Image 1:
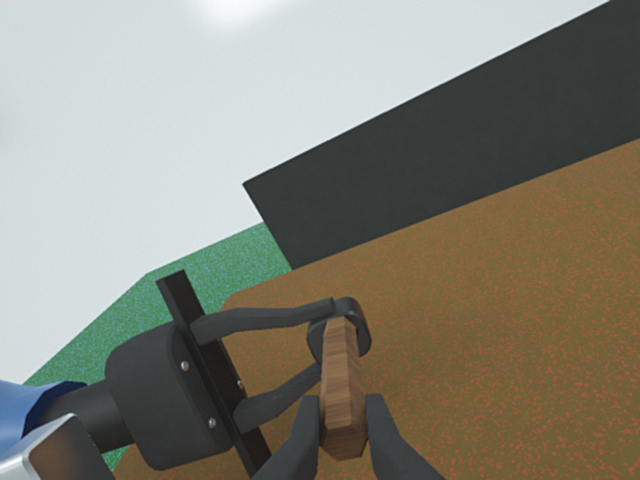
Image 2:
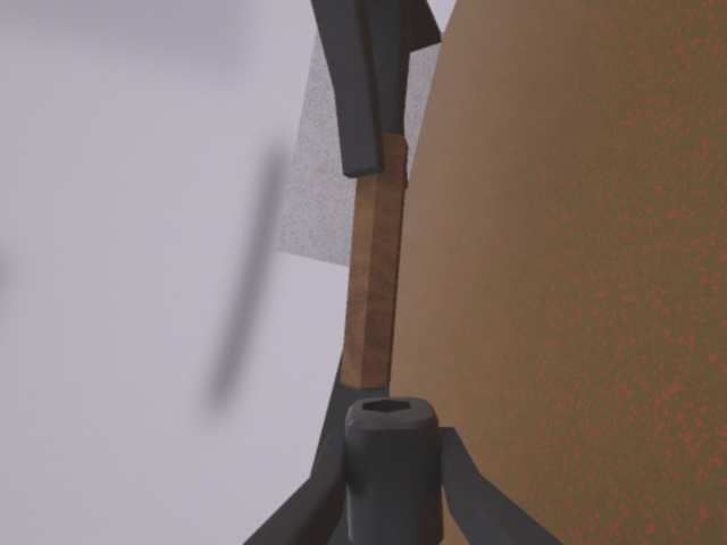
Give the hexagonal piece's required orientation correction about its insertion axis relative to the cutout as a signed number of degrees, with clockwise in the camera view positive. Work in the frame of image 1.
-9.4°
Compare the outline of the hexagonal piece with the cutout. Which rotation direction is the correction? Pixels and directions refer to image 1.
Counterclockwise
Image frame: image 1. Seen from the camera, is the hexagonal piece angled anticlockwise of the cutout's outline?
No
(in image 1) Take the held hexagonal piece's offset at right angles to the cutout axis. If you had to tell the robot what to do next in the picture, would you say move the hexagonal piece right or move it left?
I'd say move it right.
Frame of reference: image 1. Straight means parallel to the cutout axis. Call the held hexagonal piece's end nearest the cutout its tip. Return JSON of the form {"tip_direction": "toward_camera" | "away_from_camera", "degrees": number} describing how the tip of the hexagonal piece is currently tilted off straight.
{"tip_direction": "toward_camera", "degrees": 7.4}
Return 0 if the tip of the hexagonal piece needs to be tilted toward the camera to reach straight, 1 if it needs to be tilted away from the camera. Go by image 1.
1
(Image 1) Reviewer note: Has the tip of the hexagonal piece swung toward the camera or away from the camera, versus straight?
The tip has swung 7.4° toward the camera.
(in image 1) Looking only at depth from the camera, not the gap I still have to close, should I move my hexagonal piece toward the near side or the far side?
Toward the far side.
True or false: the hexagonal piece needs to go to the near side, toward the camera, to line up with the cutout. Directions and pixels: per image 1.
False
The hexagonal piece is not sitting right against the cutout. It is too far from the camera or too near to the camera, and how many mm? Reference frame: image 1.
Too near to the camera, by 5.5 mm.
